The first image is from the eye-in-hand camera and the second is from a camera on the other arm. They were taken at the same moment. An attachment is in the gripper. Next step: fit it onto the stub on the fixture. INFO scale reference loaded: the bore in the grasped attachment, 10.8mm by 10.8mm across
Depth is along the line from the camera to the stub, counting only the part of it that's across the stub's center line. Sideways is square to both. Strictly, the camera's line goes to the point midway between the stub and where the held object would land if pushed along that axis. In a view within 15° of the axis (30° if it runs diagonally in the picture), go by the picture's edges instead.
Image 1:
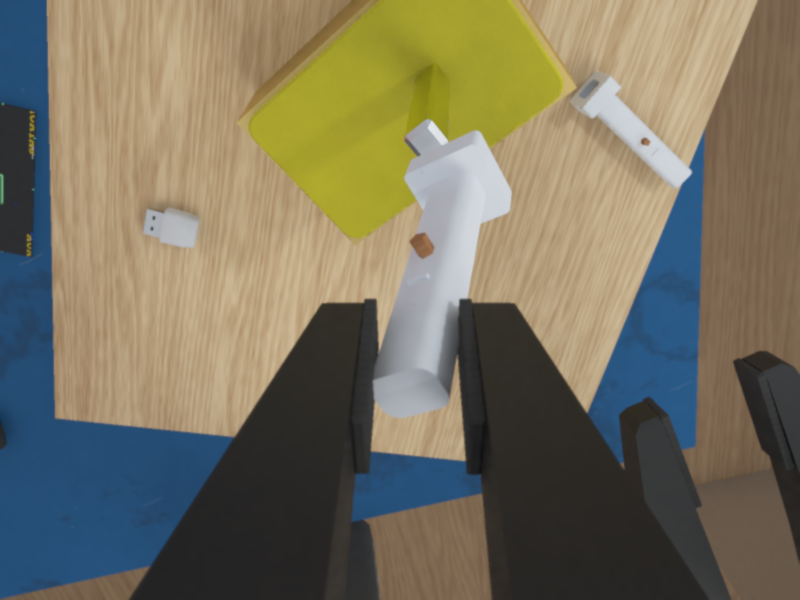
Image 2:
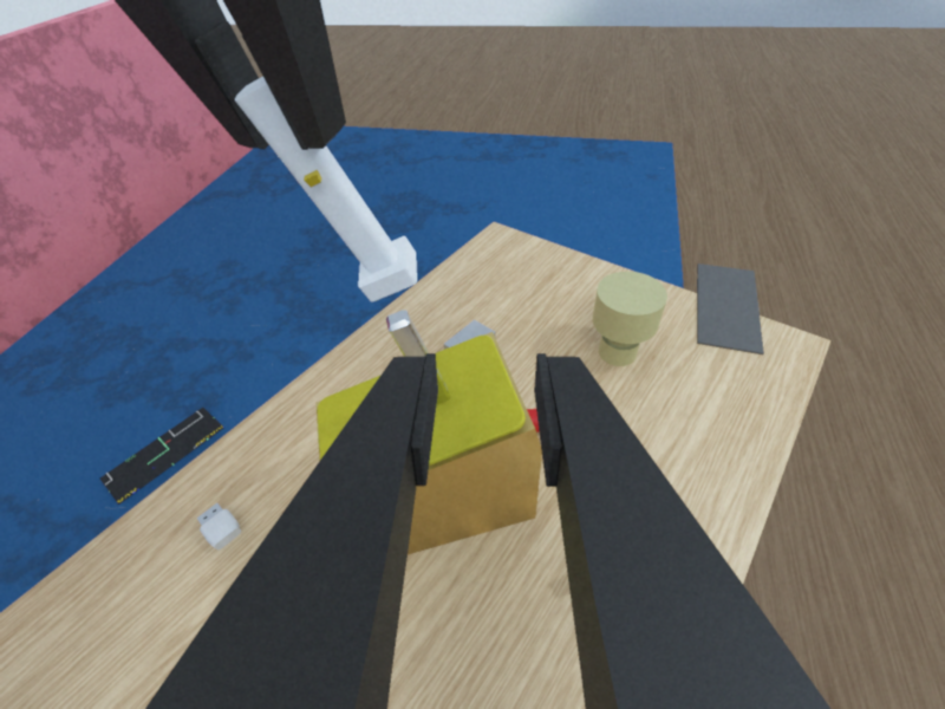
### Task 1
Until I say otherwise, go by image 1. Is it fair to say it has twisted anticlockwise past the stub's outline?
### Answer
No

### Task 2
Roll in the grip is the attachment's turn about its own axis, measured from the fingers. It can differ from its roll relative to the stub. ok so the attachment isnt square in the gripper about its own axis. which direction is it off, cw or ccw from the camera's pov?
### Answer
ccw

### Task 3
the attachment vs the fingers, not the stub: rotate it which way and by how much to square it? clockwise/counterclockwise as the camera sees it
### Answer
clockwise, 29.9°

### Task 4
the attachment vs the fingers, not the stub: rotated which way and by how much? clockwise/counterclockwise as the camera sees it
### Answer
counterclockwise, 29.9°

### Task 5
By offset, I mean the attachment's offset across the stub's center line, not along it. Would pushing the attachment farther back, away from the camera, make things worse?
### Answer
No

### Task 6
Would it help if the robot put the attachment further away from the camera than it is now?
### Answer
Yes

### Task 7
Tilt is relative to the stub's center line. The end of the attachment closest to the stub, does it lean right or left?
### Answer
It leans right.

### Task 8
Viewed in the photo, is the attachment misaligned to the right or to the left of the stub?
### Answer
Right

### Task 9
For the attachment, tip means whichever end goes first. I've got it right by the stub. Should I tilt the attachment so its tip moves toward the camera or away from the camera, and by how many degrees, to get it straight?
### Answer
Tip away from the camera, 3.9°
